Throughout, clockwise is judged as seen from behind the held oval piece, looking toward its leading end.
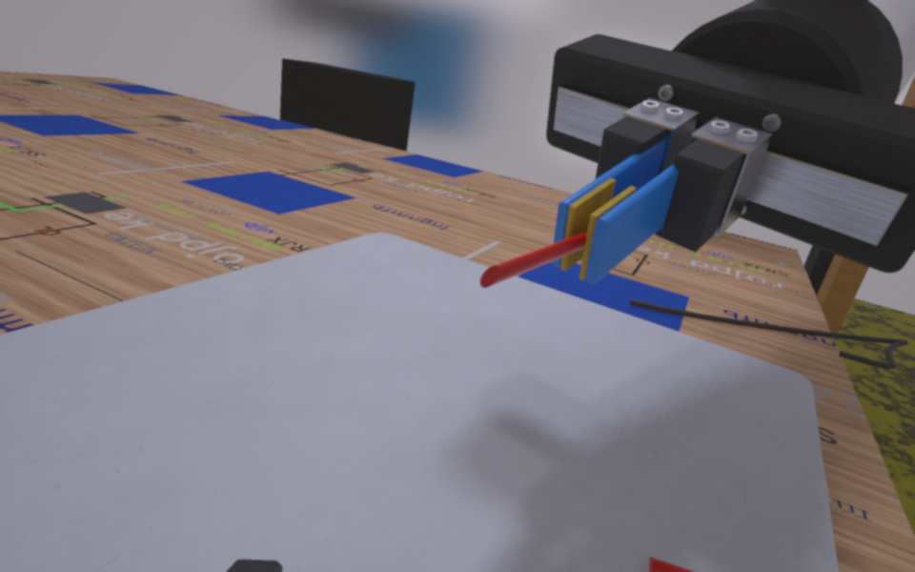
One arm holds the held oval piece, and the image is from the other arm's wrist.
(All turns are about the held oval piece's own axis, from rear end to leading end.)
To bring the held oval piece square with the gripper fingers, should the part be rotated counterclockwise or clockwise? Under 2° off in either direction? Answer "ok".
Clockwise

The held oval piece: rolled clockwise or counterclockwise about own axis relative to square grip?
Counterclockwise
